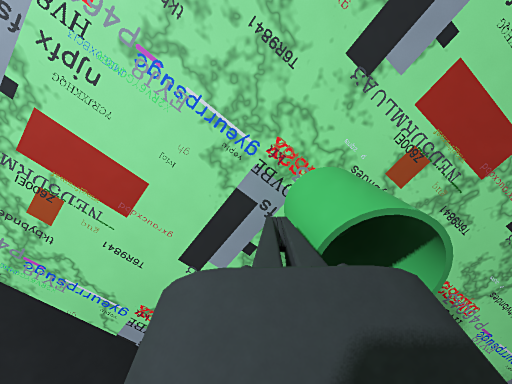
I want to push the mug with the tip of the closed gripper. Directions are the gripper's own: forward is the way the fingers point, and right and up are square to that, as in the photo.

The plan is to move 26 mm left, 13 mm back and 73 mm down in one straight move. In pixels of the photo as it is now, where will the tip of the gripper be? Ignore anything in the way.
(238, 309)

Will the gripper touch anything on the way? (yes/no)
no
